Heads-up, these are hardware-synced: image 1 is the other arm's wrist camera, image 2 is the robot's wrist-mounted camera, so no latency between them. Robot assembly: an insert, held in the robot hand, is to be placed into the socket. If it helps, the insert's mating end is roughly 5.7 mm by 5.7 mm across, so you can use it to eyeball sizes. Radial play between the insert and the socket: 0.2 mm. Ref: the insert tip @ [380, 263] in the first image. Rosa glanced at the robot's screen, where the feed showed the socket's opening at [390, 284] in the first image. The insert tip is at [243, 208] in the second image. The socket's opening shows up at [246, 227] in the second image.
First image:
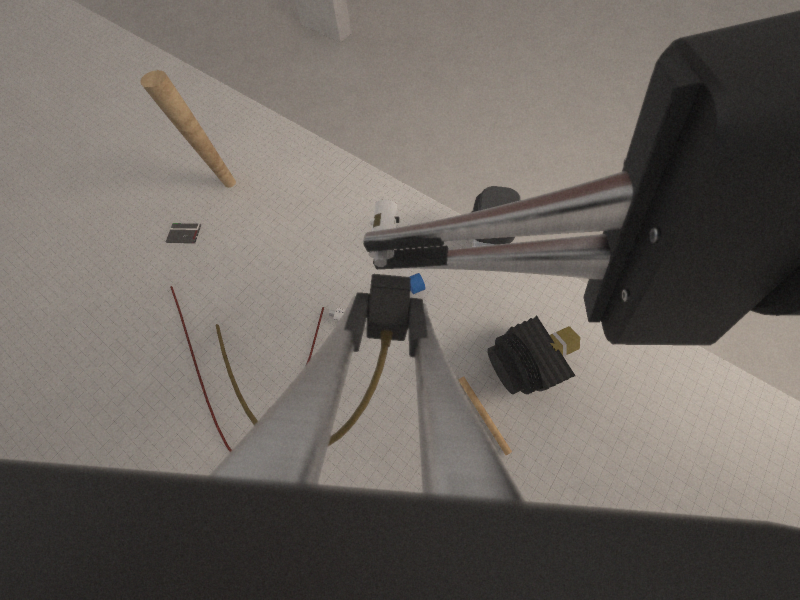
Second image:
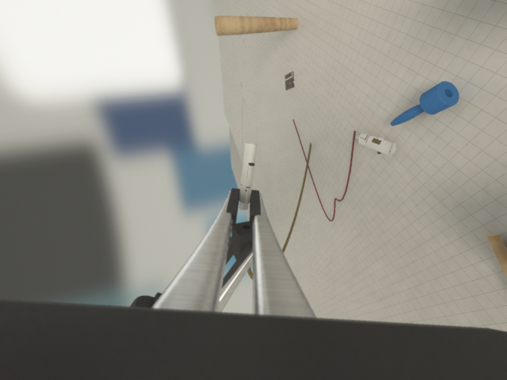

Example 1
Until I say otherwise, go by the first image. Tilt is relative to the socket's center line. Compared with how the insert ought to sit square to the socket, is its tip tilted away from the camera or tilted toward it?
Toward it

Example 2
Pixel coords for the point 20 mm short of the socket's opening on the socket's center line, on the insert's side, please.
[392, 250]

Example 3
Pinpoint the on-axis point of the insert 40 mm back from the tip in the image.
[385, 210]

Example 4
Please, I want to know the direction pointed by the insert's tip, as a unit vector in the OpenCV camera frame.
[-0.04, 0.80, -0.60]

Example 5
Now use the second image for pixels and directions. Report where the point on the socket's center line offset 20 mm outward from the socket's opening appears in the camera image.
[245, 200]

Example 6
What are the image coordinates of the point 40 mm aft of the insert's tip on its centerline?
[250, 151]

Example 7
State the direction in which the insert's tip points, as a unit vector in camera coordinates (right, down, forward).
[-0.12, 0.96, 0.24]

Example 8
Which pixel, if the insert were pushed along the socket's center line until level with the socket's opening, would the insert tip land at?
[243, 223]

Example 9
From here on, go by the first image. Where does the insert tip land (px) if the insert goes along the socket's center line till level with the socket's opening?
[378, 283]

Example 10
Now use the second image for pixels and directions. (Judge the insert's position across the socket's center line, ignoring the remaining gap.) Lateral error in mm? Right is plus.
-2 mm

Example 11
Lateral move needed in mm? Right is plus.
2 mm
